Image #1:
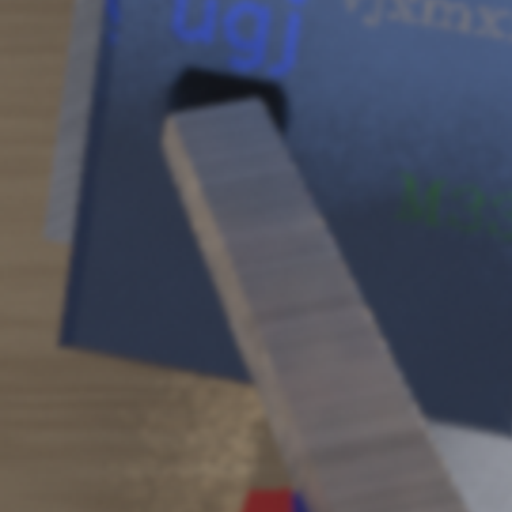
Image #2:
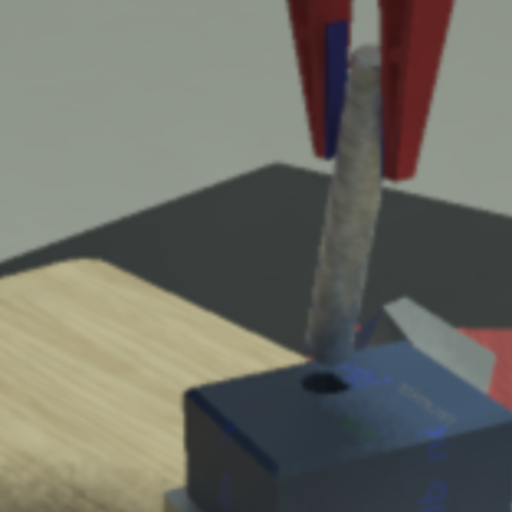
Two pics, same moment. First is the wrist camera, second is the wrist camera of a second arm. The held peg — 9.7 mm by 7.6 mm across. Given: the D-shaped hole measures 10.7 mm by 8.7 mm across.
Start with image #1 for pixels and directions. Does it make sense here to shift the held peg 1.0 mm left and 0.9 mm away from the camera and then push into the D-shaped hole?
No. That move goes the wrong way. Tilt the held peg's tail end 16 deg left, pivoting on its leading end. Roll it 13 deg clockwise, as seen from its tail end. Shift the held peg 1.0 mm right and 0.9 mm away from the camera. Then push it straight in.
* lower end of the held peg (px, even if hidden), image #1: (215, 132)
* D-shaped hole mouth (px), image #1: (228, 110)
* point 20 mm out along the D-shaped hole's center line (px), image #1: (220, 228)
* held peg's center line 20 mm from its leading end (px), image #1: (275, 266)
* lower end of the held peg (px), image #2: (327, 352)
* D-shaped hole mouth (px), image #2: (326, 382)
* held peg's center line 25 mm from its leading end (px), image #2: (345, 250)
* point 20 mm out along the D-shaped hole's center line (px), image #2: (327, 291)
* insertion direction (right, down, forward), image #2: [0.01, 0.88, 0.47]
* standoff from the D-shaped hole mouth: 6.1 mm
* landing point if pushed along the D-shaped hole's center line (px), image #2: (327, 379)
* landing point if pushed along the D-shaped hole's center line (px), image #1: (218, 100)

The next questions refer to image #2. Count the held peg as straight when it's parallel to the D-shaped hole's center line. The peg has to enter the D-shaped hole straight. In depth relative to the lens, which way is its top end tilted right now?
Toward the lens

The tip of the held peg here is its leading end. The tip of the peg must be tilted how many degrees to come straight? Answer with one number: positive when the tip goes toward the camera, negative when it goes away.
+14°
